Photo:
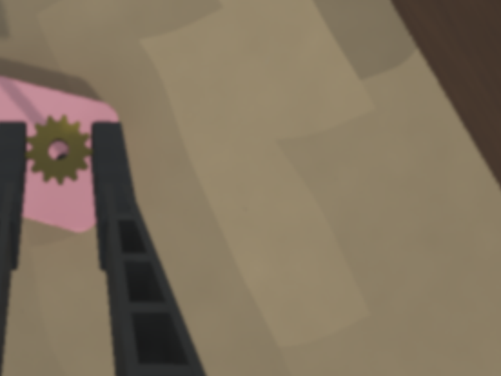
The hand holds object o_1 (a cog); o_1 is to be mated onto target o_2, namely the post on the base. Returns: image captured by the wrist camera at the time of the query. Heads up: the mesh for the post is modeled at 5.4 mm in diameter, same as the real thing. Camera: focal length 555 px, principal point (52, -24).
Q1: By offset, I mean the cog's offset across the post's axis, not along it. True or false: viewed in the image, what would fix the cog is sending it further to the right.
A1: True
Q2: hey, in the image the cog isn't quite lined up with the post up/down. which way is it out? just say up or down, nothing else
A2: up
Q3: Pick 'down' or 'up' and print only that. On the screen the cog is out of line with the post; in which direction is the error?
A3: up
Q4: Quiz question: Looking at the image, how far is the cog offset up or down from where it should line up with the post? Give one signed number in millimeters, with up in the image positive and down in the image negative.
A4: +3.5 mm
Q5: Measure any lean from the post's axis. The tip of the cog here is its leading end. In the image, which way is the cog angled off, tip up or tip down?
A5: Tip down
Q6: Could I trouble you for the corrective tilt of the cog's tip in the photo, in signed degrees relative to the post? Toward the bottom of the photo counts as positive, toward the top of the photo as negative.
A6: -5°
